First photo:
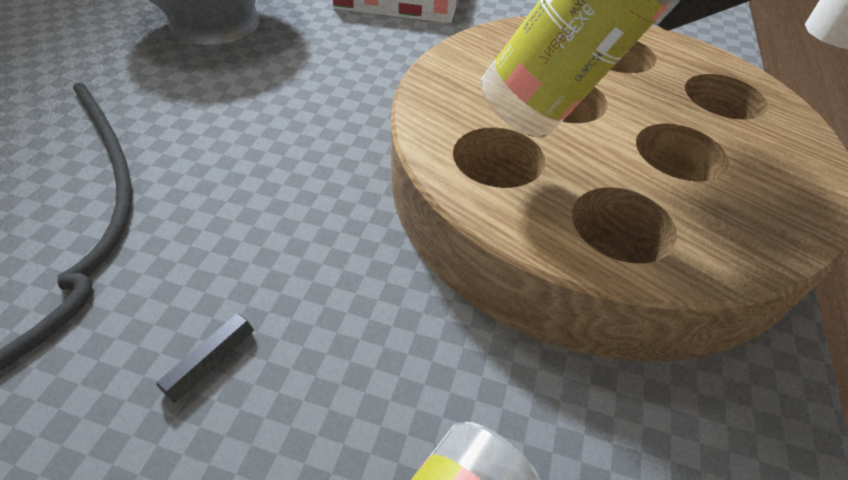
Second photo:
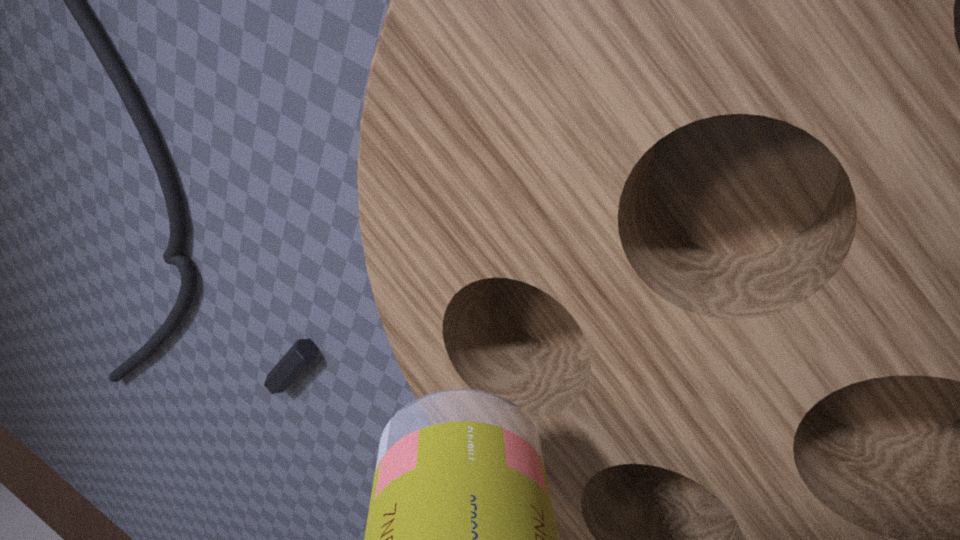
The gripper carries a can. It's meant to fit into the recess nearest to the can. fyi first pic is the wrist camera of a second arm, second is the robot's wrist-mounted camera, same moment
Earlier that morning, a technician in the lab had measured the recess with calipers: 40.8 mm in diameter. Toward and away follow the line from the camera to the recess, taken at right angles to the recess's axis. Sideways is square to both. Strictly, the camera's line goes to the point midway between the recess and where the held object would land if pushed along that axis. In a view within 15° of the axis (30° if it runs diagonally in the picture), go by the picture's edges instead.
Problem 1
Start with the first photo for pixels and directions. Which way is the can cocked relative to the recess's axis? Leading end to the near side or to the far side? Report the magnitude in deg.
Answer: 9° to the near side
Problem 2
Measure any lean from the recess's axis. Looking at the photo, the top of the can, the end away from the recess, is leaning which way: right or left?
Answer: right
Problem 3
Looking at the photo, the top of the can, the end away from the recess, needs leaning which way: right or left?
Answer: left
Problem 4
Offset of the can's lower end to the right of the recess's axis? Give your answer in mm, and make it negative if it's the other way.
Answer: 2.2
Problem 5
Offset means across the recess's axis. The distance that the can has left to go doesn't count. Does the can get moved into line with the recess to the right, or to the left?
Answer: left
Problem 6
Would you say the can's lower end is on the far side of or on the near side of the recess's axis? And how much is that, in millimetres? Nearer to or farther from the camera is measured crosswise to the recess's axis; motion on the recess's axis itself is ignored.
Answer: 5.9 mm to the near side
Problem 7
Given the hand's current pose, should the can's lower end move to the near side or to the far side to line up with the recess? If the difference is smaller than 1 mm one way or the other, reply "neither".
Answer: Far side
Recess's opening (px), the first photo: (498, 155)
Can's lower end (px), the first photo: (513, 108)
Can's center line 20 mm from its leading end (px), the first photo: (547, 68)
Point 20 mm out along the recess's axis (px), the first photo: (506, 118)
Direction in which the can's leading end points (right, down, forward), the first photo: [-0.51, 0.59, 0.63]
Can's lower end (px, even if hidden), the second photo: (460, 444)
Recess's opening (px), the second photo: (512, 350)
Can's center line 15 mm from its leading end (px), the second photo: (461, 503)
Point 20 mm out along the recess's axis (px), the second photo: (477, 397)
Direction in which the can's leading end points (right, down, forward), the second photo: [-0.04, -0.46, 0.89]
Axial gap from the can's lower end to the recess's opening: 29.0 mm
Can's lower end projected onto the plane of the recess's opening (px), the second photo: (512, 370)
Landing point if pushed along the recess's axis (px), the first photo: (502, 165)
